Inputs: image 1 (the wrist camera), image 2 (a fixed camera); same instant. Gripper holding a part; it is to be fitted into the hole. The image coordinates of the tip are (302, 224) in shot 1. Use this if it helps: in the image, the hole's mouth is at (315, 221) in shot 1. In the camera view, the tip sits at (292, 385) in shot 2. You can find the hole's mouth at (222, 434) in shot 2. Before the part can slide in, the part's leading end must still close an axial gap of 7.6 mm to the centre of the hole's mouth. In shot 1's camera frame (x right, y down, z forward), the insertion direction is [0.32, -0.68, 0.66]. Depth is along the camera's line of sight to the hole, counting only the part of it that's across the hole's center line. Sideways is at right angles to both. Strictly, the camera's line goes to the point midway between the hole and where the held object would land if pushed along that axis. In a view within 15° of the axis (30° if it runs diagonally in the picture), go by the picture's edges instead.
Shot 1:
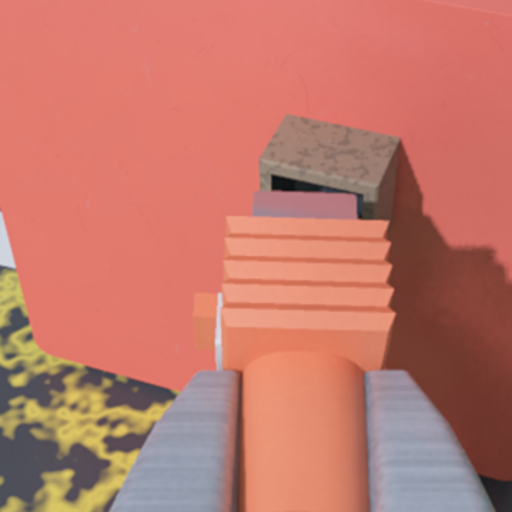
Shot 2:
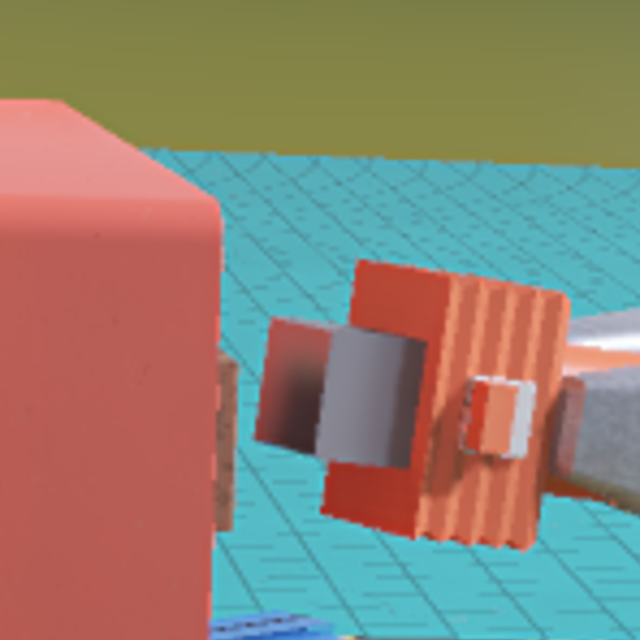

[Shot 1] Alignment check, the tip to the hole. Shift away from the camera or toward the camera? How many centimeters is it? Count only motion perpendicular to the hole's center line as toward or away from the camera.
0.52 cm away
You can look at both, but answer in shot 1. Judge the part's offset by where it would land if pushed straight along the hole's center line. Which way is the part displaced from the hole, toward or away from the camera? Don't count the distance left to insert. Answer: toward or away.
toward
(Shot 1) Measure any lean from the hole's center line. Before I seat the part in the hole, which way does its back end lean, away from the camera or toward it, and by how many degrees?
Away from the camera, by 2 degrees.
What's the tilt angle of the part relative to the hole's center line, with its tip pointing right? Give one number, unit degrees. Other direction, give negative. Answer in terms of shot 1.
-20
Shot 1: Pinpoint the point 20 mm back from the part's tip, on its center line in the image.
(302, 337)
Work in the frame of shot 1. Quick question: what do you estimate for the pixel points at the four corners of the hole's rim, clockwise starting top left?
(270, 173), (363, 194), (357, 266), (271, 246)
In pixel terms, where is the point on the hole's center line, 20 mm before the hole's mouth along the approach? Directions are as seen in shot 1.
(271, 307)
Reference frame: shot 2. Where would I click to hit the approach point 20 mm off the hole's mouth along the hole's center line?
(402, 436)
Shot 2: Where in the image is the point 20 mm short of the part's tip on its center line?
(446, 405)
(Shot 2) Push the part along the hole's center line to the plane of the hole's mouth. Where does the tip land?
(223, 384)
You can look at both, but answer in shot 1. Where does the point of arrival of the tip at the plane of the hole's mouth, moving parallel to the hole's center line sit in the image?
(318, 194)
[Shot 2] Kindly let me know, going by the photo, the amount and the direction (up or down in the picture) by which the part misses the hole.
Up, 5.4 mm
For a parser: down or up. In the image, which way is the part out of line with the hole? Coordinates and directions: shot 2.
up
